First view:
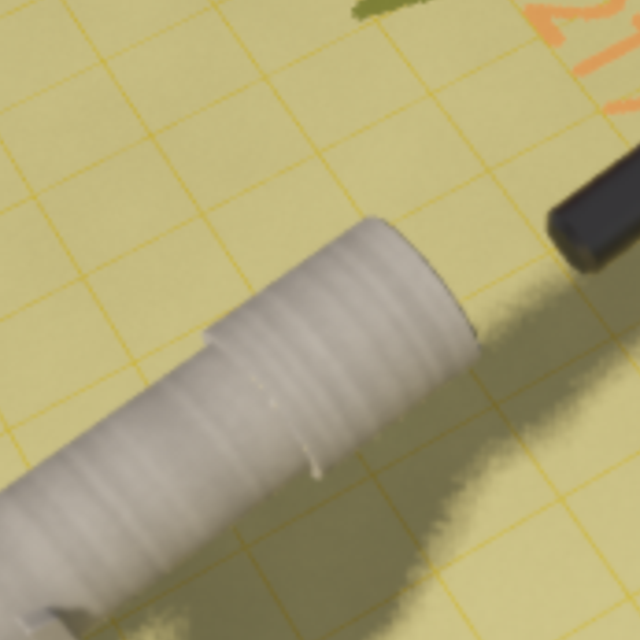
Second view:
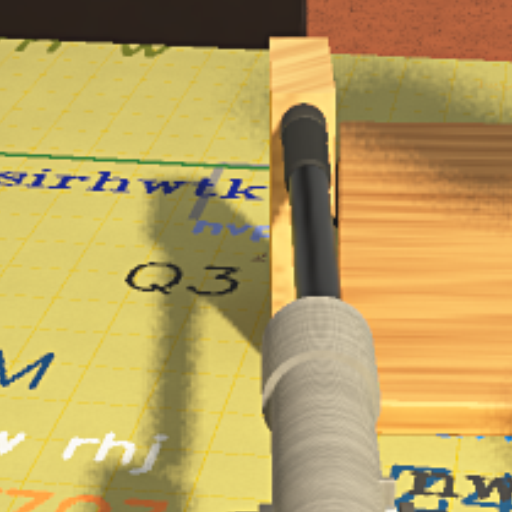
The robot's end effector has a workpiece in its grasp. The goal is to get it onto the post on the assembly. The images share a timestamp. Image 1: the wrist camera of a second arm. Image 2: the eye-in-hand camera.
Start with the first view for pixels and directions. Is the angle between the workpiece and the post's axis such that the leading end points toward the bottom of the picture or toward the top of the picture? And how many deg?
1° down

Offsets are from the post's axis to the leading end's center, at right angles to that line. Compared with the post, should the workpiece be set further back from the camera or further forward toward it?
Further back

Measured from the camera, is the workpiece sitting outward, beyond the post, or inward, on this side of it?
Inward

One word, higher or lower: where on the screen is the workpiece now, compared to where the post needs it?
higher

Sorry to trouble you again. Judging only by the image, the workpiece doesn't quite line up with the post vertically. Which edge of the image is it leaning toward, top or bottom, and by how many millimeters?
Top, 3.8 mm
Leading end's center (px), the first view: (425, 287)
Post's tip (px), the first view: (565, 248)
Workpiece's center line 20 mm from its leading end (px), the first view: (195, 452)
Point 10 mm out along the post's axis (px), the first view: (461, 326)
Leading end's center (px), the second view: (317, 346)
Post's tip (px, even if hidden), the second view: (322, 341)
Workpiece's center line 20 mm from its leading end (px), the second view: (323, 428)
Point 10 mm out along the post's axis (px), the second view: (325, 378)
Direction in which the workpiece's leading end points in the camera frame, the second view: [-0.02, -0.47, 0.88]
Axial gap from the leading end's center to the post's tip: 10.9 mm
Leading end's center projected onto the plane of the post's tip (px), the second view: (314, 306)
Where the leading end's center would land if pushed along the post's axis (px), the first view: (541, 201)
